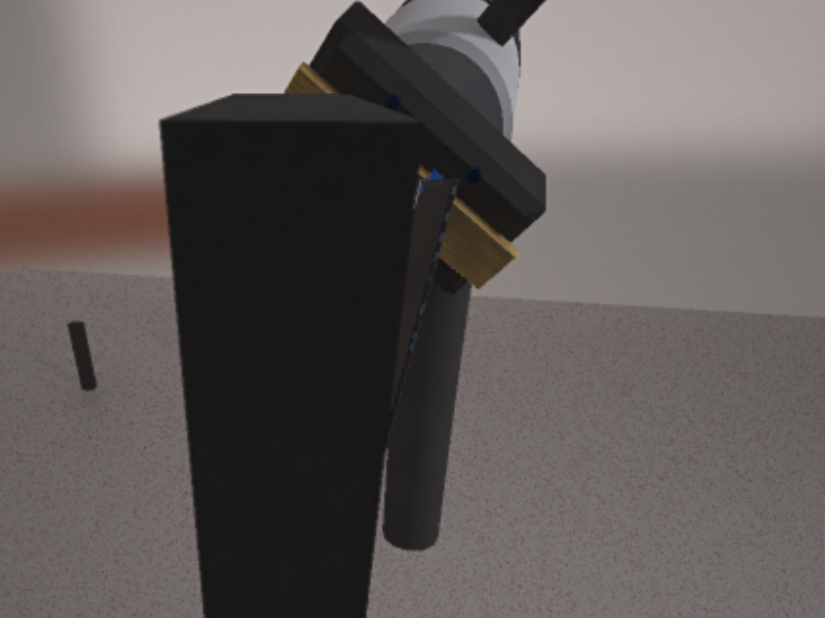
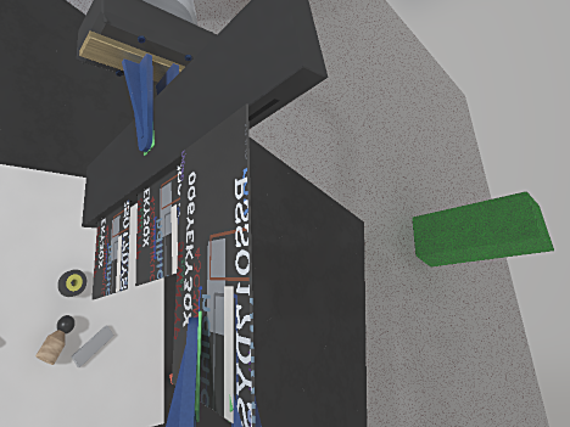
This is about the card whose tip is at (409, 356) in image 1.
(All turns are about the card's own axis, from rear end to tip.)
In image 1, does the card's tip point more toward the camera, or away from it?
Toward
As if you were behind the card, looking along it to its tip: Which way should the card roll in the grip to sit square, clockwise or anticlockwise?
Anticlockwise
